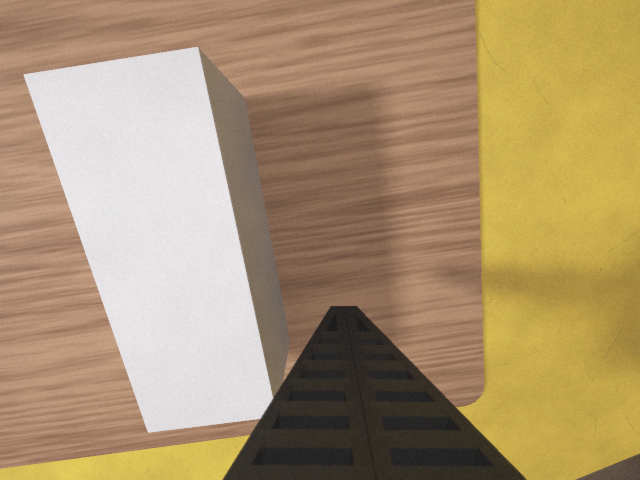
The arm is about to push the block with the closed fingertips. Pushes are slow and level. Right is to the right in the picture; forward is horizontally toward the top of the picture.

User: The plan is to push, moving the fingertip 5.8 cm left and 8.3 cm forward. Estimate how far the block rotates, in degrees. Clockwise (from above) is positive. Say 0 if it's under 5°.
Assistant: -14

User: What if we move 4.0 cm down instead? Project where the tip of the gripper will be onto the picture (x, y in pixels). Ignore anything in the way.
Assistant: (336, 276)

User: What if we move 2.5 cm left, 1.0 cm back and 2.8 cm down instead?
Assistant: (285, 305)

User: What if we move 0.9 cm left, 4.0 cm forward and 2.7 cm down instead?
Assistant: (319, 198)

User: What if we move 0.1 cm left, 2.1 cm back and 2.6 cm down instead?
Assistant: (334, 327)

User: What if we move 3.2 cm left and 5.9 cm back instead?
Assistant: (263, 445)

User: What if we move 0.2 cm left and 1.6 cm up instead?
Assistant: (342, 339)
